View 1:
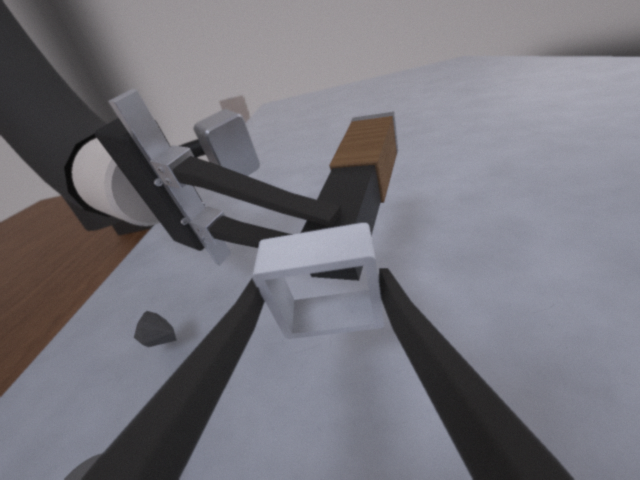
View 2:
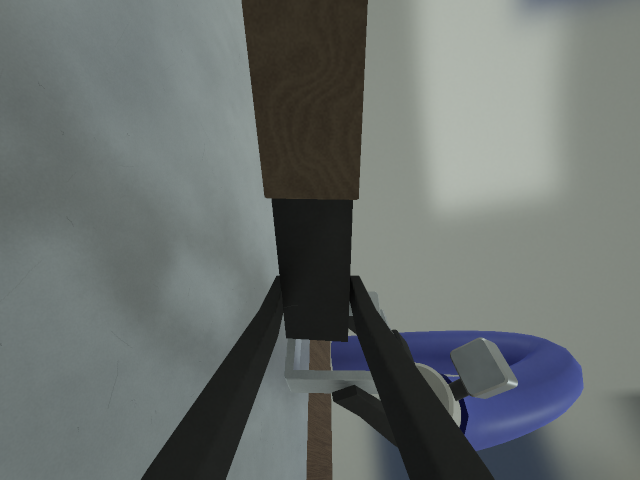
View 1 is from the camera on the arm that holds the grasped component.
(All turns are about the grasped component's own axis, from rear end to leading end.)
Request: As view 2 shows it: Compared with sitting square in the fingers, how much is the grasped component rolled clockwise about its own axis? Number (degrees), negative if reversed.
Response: 12
